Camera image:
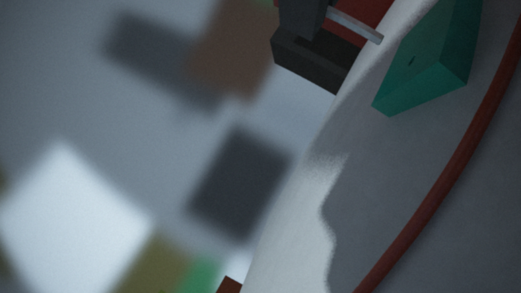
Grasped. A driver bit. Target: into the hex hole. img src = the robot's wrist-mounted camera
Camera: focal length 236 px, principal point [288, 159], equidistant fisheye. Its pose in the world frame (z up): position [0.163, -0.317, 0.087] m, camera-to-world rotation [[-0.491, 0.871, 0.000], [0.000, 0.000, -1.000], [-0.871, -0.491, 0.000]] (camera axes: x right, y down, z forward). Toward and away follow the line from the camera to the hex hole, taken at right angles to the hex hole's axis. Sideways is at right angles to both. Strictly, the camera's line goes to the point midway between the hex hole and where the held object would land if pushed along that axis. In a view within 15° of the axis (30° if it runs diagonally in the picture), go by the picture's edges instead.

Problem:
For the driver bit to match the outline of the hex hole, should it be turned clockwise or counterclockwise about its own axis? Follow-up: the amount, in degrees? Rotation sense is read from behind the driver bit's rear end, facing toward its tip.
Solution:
Hard to tell from this view: somewhere between 17 degrees clockwise and 19 degrees counterclockwise. A closer look or another angle would help.

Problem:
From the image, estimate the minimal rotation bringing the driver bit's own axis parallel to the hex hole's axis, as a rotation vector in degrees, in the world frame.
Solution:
[0, 0, 0]

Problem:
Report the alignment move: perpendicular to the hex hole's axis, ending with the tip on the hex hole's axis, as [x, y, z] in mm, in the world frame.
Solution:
[0.0, 0.1, 0.0]

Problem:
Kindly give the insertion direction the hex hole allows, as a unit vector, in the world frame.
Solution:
[0.00, 0.00, -1.00]
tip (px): [381, 40]
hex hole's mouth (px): [411, 60]
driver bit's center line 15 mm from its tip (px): [354, 25]
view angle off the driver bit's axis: 85 degrees
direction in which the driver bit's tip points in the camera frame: [0.87, 0.49, 0.00]
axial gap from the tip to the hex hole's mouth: 17.6 mm
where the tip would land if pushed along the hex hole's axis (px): [411, 60]
